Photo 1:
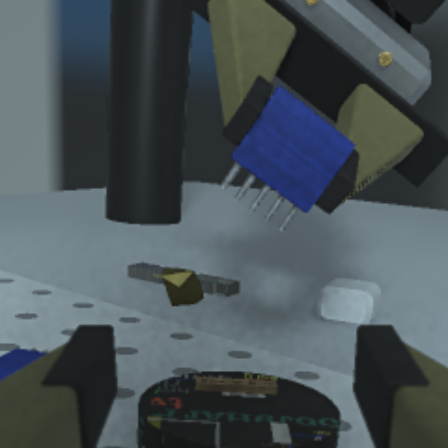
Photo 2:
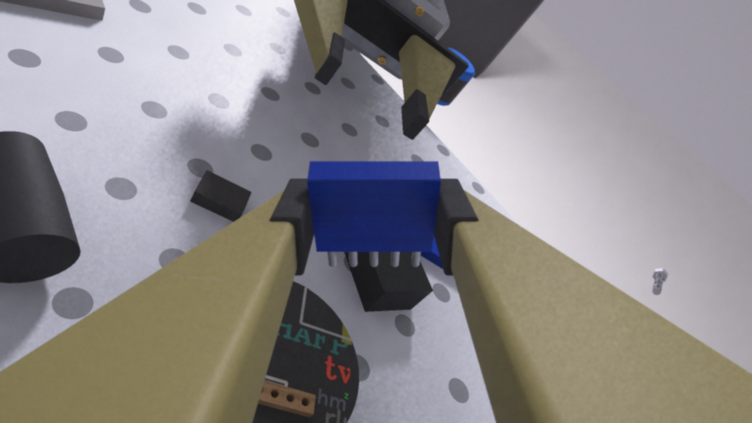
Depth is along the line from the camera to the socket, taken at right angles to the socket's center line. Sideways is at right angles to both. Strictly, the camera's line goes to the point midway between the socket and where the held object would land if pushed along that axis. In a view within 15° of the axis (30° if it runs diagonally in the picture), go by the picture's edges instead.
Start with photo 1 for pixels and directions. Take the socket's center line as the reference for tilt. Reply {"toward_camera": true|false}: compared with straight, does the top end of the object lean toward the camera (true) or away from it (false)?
{"toward_camera": false}

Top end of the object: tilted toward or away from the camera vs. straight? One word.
away

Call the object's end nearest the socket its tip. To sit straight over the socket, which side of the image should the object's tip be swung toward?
Right

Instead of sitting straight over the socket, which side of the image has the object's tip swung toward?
Left

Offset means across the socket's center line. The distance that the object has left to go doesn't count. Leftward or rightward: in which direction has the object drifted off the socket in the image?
Rightward

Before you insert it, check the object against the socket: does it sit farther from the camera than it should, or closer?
Closer

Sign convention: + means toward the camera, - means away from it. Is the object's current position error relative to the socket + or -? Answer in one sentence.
The error is +.
